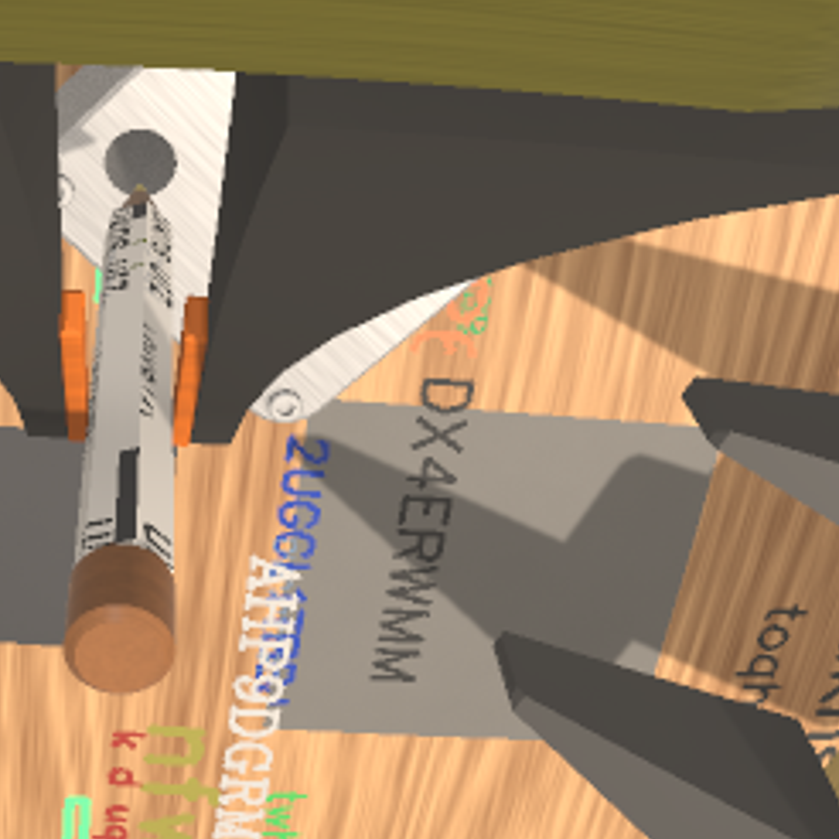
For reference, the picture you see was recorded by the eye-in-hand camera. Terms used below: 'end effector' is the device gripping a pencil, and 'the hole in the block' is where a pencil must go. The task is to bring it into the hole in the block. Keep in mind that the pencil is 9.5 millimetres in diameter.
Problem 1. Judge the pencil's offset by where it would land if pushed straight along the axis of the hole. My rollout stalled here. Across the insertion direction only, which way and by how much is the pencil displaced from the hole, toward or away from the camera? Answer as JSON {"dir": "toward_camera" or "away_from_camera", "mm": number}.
{"dir": "toward_camera", "mm": 3}
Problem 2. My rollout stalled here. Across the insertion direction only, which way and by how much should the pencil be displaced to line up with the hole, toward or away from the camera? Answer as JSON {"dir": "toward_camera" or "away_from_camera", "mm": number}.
{"dir": "away_from_camera", "mm": 3}
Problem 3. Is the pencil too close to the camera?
Yes.
